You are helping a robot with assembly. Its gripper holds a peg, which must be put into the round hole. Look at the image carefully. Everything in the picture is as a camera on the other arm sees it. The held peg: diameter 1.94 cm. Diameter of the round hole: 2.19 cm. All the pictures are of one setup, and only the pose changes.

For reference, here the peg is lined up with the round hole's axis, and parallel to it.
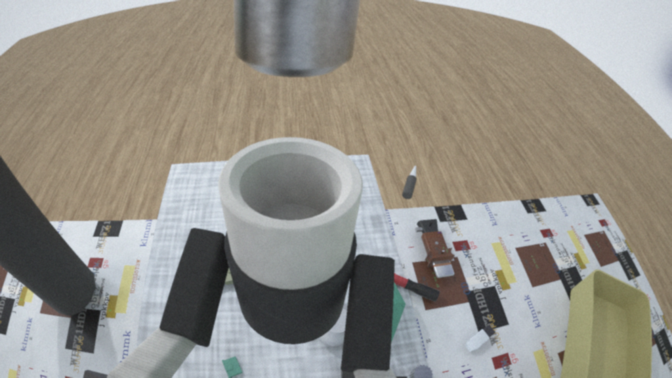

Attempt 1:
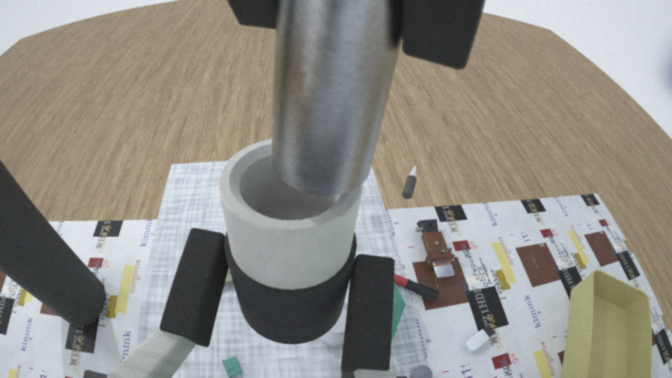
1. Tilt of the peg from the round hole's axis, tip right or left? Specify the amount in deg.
left, 2°
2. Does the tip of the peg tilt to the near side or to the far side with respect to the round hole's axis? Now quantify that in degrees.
far side, 2°
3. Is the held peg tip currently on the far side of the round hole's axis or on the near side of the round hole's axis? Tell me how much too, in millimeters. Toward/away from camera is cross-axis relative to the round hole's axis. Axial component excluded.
near side, 1.3 mm
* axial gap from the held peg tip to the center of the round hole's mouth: 3.2 mm

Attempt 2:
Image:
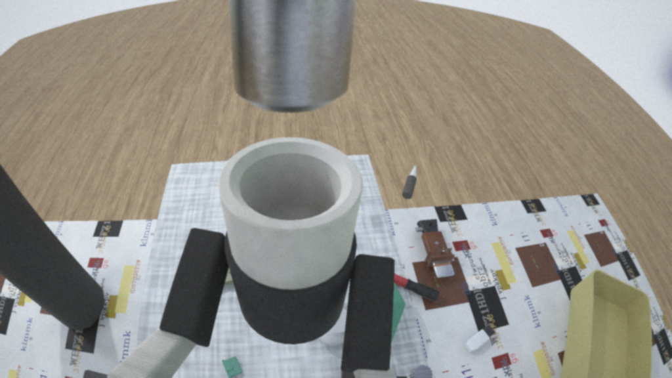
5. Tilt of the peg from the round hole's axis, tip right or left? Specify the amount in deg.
right, 2°
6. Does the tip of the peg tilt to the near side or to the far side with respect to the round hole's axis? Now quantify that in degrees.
near side, 2°
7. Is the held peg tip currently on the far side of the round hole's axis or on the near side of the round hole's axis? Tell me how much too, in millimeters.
near side, 1.0 mm
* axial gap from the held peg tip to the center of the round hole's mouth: 19.3 mm

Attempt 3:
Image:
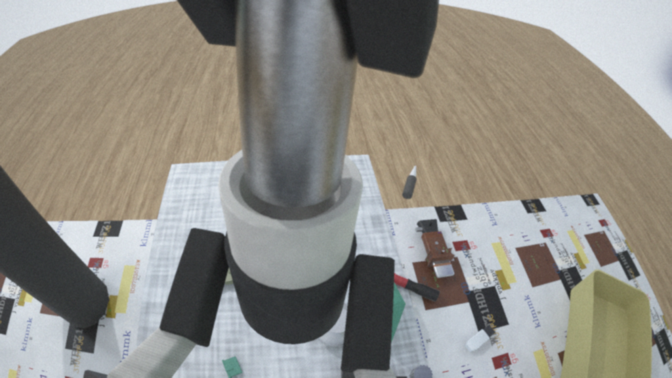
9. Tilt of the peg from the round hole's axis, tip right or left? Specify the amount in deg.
0°
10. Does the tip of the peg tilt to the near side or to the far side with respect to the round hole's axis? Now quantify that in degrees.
0°
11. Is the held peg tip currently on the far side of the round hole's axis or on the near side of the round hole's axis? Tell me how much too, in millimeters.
near side, 2.1 mm
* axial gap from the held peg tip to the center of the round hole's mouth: 0.4 mm

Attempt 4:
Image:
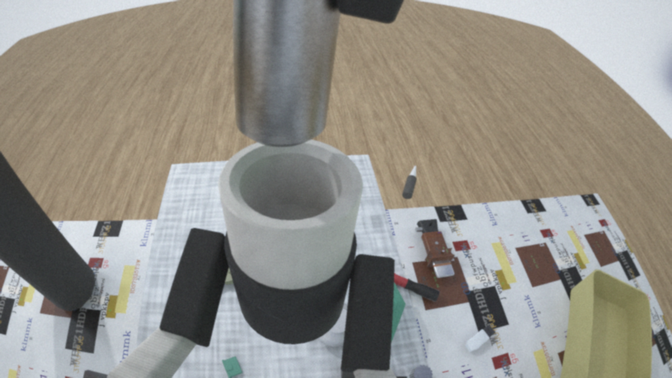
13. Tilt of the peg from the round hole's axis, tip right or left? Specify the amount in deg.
left, 1°
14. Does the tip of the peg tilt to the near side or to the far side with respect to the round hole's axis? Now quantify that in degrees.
far side, 1°
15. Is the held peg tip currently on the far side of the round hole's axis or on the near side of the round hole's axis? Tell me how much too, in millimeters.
far side, 8.6 mm
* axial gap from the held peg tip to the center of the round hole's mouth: 6.7 mm

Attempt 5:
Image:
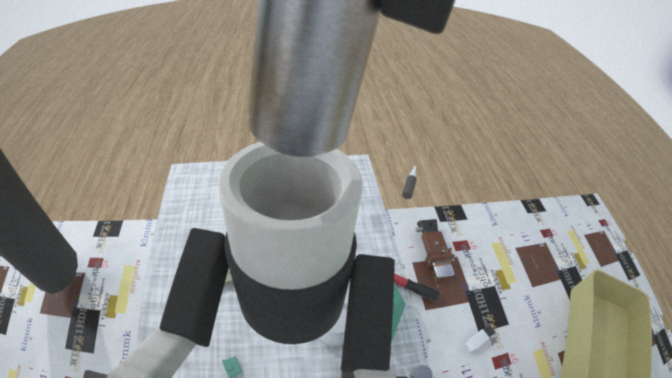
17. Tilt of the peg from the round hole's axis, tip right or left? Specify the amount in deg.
left, 6°
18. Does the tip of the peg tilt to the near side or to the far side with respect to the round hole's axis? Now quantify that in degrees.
far side, 3°
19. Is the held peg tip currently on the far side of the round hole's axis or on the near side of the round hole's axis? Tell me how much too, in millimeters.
far side, 2.0 mm
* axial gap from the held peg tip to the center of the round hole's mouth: 9.5 mm

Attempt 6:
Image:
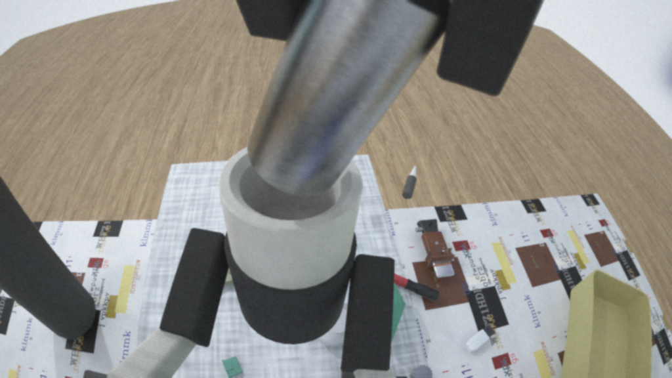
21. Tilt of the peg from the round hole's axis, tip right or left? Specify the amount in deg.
left, 18°
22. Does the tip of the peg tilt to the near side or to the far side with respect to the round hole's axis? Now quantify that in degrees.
far side, 12°
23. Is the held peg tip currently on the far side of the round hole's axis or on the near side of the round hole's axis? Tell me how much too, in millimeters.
far side, 0.4 mm
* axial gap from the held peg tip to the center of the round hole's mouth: 3.4 mm

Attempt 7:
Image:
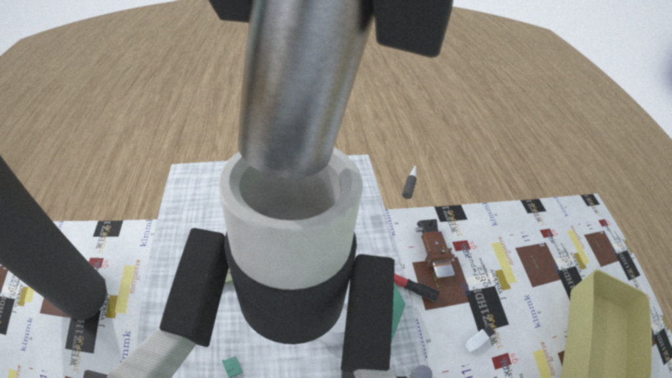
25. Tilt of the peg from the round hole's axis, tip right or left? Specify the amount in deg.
left, 8°
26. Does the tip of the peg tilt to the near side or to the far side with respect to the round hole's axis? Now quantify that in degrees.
far side, 4°
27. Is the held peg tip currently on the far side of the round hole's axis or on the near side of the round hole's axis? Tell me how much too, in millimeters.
far side, 2.5 mm
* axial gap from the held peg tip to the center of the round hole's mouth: 4.2 mm
